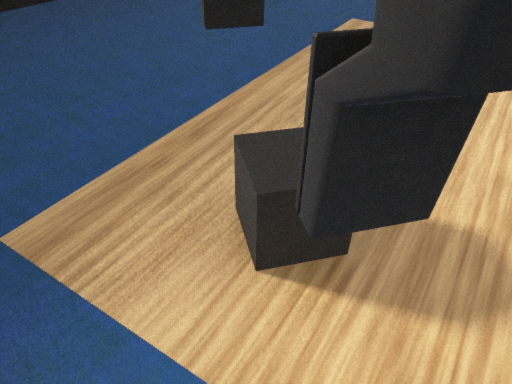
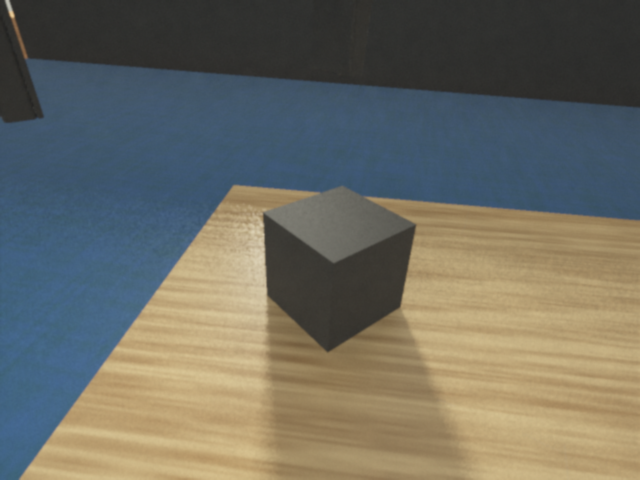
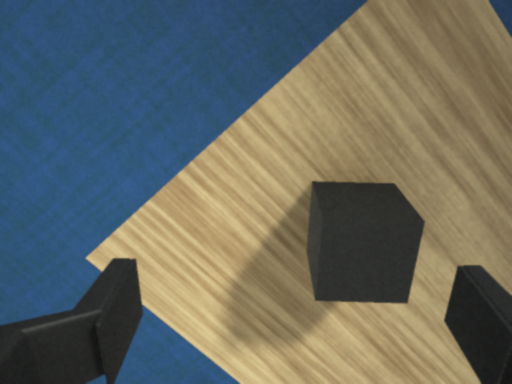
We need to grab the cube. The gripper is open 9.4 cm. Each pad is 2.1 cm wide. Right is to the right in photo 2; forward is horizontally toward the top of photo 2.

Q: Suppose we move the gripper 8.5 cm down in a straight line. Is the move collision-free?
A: No
